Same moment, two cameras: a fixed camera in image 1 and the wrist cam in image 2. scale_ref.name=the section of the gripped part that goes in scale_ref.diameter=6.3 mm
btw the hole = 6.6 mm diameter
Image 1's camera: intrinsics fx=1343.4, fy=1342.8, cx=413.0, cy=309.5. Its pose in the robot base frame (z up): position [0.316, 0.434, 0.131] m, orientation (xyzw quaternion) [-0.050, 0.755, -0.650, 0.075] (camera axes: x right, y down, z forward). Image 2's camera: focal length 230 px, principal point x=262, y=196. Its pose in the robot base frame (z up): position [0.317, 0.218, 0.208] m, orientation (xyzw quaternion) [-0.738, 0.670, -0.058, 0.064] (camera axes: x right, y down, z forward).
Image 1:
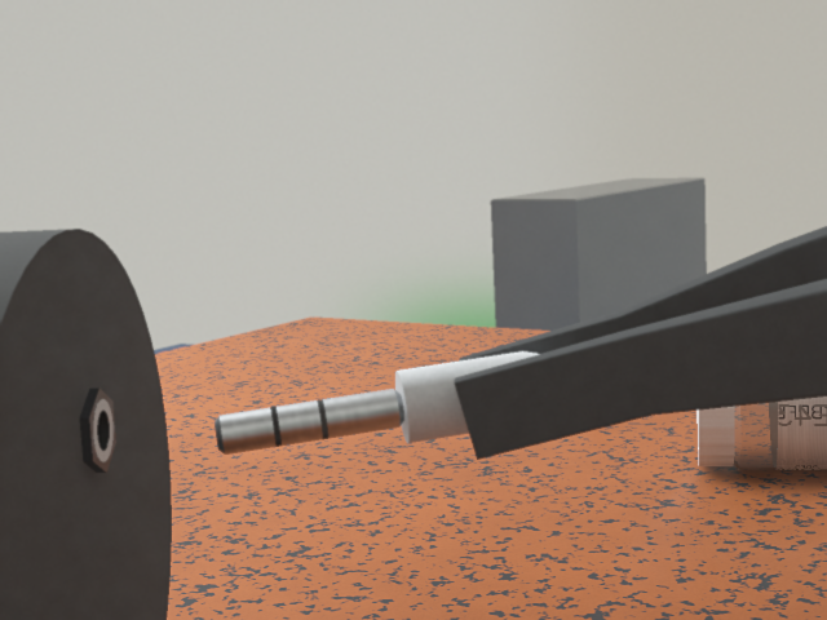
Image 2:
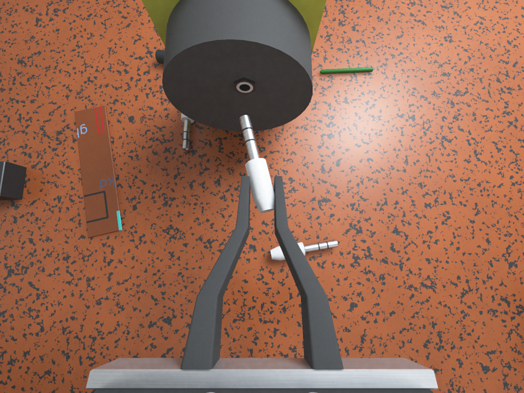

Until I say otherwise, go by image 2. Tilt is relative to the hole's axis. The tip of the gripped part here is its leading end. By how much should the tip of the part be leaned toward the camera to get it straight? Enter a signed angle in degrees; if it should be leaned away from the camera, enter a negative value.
5.5°
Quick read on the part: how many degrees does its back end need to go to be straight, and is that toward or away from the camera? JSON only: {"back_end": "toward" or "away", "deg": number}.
{"back_end": "away", "deg": 5.5}
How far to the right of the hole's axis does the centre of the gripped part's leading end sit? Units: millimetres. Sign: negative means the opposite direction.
-0.1
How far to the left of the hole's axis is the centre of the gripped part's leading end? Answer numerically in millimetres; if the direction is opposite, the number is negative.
0.1
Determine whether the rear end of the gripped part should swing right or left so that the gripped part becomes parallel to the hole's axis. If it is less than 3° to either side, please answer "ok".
left
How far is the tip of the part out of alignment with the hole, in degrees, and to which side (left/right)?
12.9 degrees, left
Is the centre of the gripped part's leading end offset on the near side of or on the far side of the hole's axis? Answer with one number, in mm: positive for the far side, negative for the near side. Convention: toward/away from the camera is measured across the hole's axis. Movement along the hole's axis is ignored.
1.4
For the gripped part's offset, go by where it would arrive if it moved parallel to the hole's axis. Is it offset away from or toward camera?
Away
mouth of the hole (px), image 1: x=103, y=430
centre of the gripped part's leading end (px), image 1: x=216, y=436
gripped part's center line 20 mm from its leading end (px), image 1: x=340, y=416
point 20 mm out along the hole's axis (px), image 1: x=226, y=426
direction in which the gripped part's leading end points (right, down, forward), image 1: [-0.98, 0.14, -0.14]
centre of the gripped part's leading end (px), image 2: x=244, y=117
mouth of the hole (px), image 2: x=244, y=87
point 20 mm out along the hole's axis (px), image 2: x=244, y=118
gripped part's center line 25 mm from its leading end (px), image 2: x=253, y=154
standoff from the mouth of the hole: 18.3 mm
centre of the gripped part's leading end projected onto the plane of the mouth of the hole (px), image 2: x=244, y=89
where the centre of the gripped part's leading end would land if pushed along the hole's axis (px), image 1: x=103, y=439
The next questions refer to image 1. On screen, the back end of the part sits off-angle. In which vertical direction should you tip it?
Down
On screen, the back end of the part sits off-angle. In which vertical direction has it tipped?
Up
